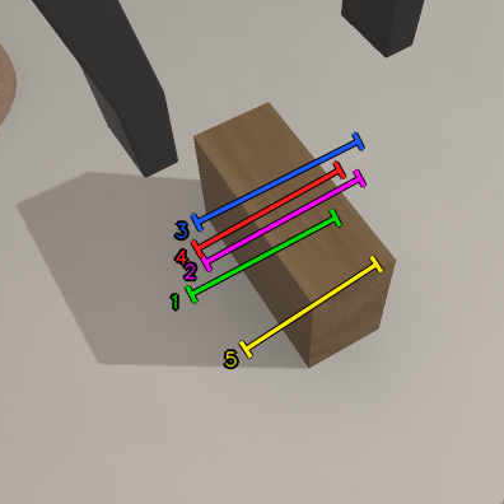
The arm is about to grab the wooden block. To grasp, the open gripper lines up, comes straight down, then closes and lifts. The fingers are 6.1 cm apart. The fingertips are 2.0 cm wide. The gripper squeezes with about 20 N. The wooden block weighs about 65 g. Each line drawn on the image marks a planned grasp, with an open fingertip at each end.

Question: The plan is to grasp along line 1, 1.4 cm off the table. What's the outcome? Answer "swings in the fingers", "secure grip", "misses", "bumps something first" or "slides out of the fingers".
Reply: secure grip
